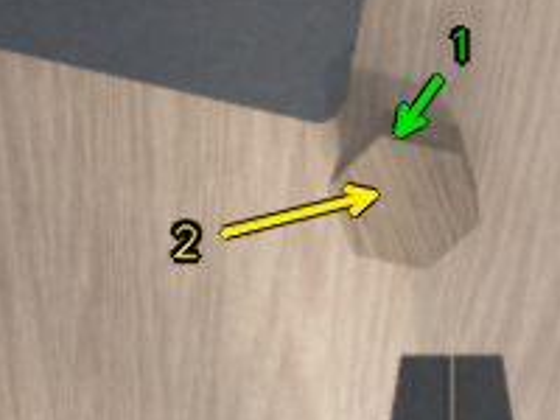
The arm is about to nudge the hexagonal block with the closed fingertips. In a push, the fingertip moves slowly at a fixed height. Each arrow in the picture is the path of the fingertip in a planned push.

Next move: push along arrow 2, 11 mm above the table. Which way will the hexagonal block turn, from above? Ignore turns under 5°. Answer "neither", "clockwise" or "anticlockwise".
neither

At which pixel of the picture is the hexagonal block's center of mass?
(406, 189)

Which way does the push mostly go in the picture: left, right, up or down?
right

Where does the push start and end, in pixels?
From (225, 232) to (372, 195)
